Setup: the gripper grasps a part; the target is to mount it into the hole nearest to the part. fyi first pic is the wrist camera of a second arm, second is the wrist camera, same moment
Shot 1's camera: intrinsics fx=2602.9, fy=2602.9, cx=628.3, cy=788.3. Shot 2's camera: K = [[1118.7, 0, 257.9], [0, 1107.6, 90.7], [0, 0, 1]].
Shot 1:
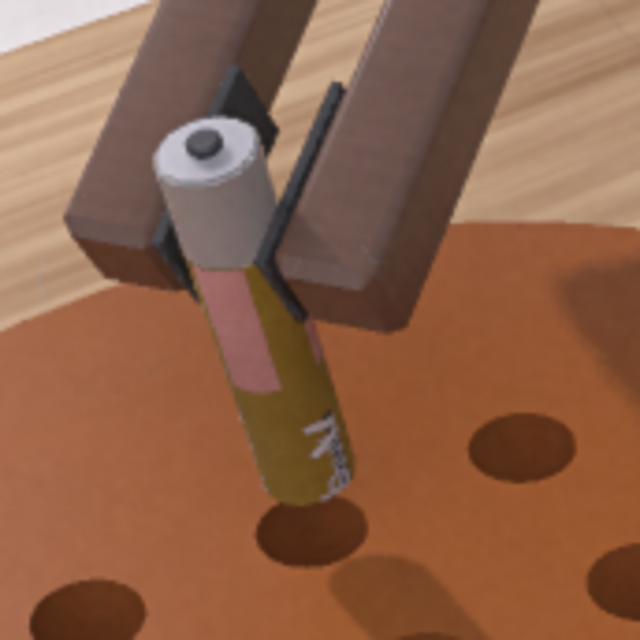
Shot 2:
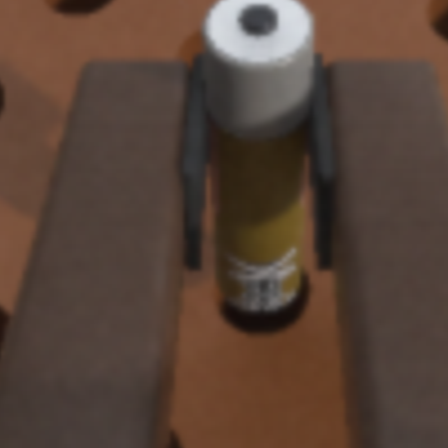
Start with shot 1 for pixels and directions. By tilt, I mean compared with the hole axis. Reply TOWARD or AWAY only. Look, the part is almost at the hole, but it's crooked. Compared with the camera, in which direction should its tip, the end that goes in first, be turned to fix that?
TOWARD
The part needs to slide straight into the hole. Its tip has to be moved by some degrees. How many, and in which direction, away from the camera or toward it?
4 degrees, toward the camera.
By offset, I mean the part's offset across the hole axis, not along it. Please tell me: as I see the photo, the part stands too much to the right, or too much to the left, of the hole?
Too much to the right
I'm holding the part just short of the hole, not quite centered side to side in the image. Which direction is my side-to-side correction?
Leftward.
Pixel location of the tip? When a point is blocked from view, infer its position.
[310, 473]
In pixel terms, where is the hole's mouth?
[311, 530]
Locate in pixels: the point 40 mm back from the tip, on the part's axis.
[216, 182]
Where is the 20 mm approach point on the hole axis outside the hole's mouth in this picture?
[291, 387]
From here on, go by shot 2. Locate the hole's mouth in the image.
[261, 289]
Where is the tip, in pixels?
[258, 275]
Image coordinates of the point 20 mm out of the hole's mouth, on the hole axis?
[249, 217]
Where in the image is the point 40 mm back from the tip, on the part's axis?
[258, 54]
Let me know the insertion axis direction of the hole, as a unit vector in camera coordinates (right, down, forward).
[0.07, 0.56, 0.82]
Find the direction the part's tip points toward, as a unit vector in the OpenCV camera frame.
[0.00, 0.66, 0.75]
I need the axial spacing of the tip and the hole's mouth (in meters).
0.0072 m
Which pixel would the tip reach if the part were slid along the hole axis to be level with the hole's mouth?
[262, 299]
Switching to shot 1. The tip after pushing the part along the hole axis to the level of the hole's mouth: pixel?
[317, 522]
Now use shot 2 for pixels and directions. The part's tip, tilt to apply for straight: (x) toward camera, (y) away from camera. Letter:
y
